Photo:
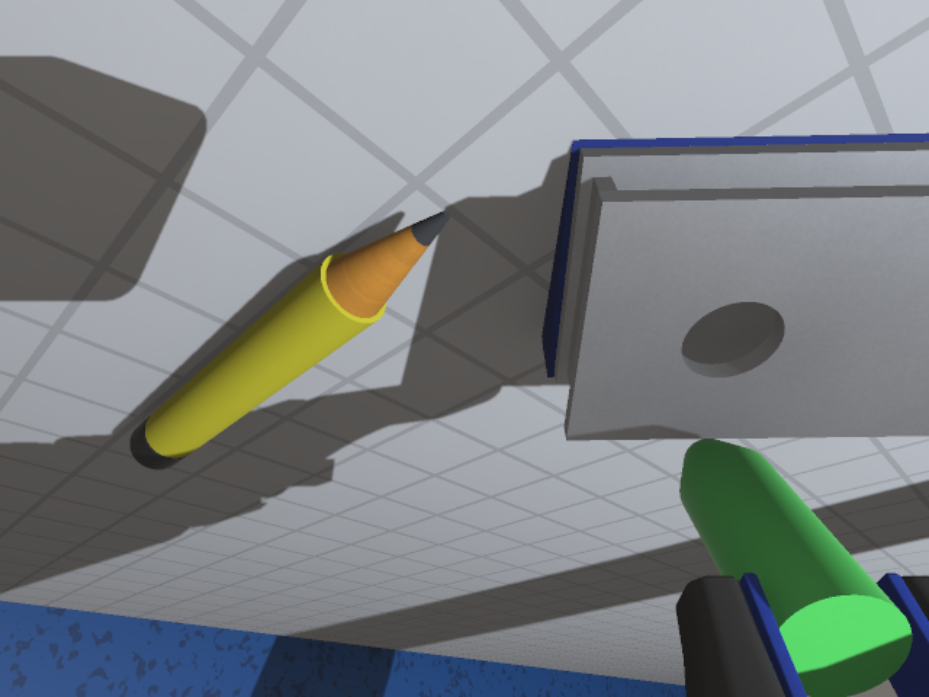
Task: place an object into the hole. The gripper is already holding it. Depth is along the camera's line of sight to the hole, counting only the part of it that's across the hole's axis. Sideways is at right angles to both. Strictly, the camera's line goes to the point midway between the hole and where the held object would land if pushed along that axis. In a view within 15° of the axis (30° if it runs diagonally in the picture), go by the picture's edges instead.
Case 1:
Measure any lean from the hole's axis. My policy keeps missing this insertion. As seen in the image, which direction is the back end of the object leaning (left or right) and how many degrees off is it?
Right, 9 degrees

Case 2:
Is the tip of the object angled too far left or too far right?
Too far left

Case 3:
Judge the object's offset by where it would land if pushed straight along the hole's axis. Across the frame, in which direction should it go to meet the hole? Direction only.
right

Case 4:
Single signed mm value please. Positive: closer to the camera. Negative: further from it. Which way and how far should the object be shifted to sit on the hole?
23.1

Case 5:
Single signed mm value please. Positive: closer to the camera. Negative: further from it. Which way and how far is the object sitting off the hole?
-23.1

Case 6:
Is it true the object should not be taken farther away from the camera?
Yes

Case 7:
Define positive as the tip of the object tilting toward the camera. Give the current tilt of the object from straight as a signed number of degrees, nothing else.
-19

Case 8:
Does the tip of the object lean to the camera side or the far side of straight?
It leans to the far side, by 19°.

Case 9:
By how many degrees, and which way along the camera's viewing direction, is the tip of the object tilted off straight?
19° away from the camera
